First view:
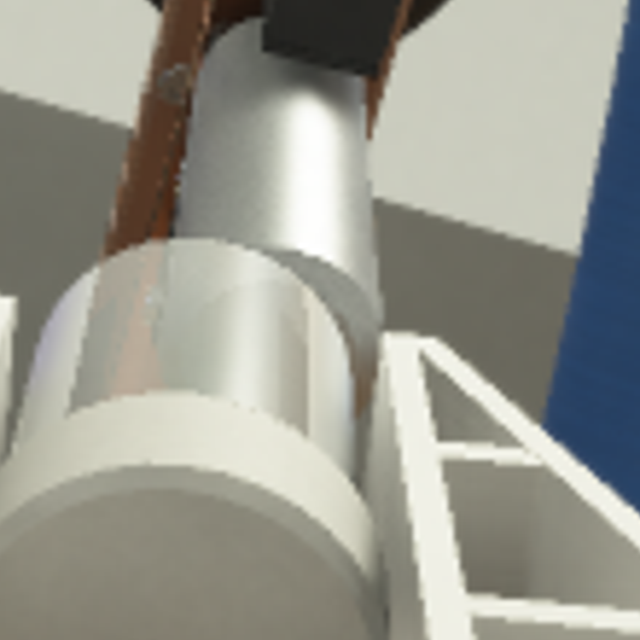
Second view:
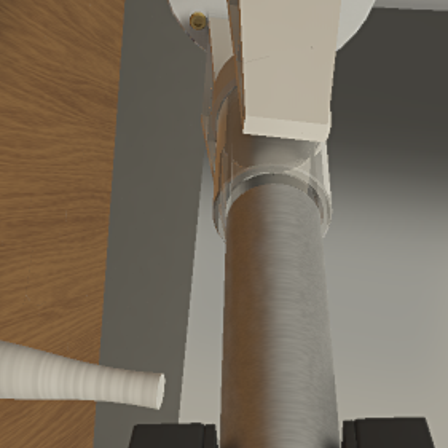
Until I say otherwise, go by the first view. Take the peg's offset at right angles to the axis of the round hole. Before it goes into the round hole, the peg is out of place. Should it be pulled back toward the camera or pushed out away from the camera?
Pulled back
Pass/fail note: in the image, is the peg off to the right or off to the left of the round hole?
Off to the right
